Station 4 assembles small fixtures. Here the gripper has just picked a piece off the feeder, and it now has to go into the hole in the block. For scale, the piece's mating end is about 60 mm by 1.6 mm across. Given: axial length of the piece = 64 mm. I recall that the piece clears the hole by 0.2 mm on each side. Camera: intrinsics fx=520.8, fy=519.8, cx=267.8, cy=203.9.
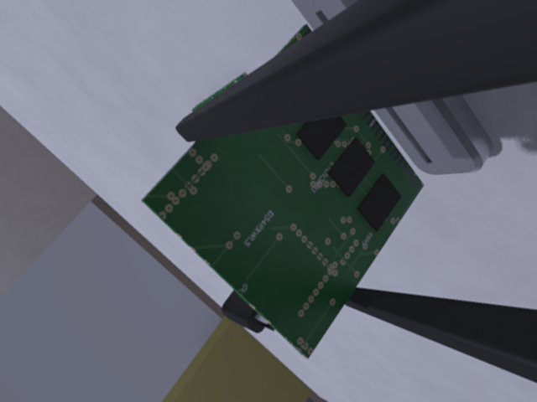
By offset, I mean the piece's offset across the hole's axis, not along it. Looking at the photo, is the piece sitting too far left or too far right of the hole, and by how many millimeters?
Too far right, 0.7 mm
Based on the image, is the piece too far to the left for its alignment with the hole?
No
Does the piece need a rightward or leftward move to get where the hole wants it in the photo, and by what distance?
Leftward, 0.7 mm
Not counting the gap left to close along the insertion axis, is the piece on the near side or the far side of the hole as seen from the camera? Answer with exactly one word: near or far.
near
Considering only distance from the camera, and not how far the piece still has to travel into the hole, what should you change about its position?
Move it farther from the camera
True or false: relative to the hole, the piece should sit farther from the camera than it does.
True
